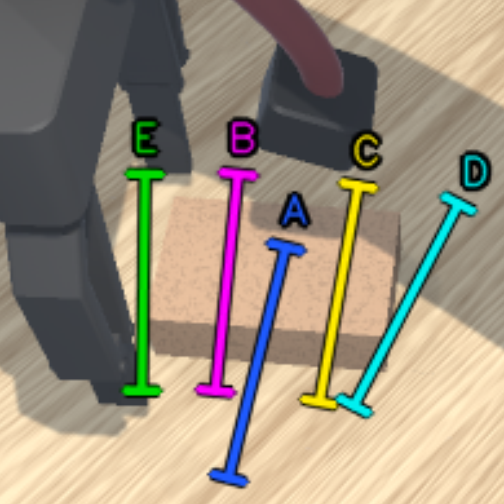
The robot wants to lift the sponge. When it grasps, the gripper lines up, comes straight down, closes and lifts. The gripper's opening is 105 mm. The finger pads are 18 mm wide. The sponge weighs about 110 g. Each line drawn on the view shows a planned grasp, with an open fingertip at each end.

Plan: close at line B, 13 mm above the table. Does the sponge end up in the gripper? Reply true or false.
true
